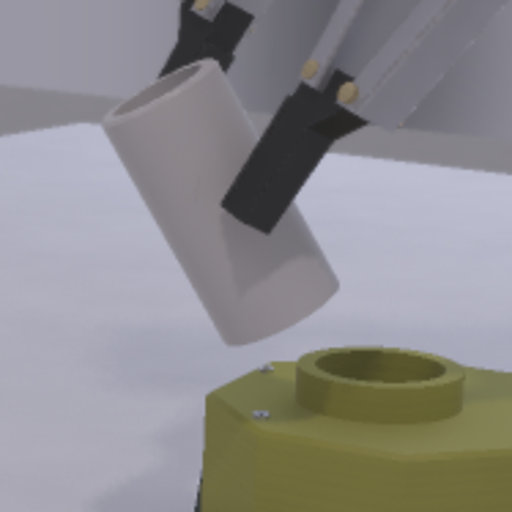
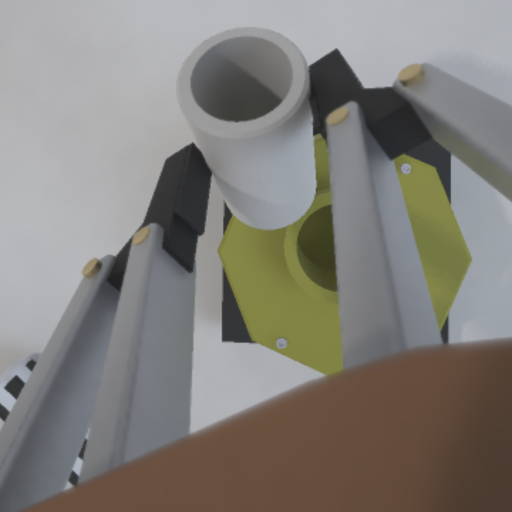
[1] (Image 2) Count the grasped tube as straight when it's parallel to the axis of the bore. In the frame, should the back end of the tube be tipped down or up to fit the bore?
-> down

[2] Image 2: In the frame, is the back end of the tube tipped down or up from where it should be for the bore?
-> up

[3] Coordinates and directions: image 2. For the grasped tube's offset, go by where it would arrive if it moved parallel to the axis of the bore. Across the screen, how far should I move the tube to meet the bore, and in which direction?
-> 25 mm to the right

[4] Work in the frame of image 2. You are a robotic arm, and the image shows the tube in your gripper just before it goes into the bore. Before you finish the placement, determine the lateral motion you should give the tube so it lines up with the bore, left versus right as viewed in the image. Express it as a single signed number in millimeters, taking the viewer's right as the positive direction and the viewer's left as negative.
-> +25 mm

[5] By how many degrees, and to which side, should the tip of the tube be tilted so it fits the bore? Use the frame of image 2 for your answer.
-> 4° to the left

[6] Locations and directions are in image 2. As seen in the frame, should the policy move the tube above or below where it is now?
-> Below

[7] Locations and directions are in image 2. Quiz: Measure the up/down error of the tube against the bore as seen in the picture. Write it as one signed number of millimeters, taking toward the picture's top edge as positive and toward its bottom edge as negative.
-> +25 mm

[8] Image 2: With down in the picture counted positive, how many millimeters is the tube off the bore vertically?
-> -25 mm
